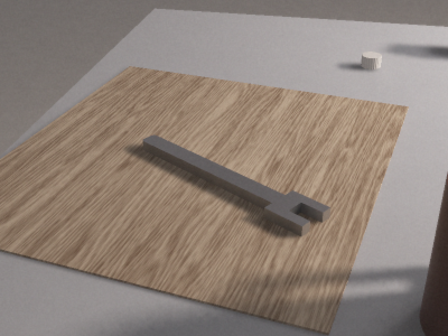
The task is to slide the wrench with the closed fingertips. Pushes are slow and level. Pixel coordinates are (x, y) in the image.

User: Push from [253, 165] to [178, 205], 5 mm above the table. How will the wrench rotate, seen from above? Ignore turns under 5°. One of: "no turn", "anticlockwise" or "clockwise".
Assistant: anticlockwise
